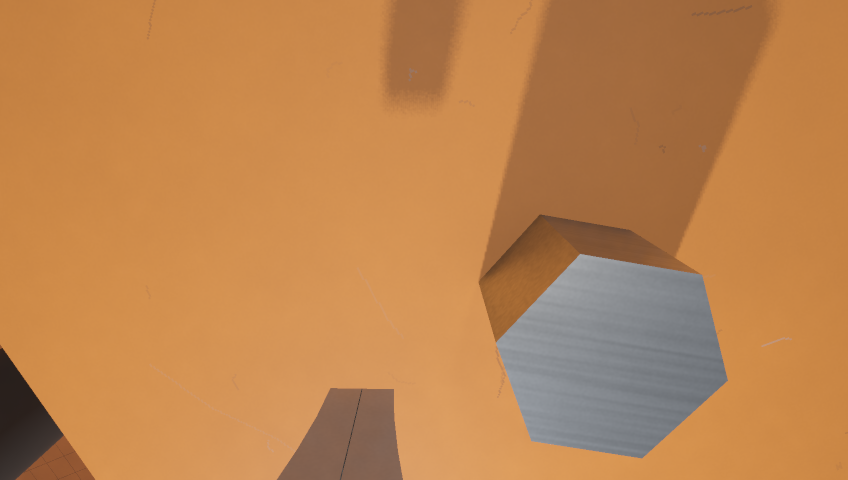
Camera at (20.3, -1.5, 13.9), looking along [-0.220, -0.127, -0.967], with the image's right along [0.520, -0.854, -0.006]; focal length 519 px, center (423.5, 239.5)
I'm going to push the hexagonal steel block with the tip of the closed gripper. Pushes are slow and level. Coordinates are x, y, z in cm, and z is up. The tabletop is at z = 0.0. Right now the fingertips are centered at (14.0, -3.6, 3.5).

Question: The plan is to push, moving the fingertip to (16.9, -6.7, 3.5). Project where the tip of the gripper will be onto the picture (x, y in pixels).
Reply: (549, 365)

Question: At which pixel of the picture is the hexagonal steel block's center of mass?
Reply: (586, 324)

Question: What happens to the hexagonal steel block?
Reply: It slides along with almost no turn.
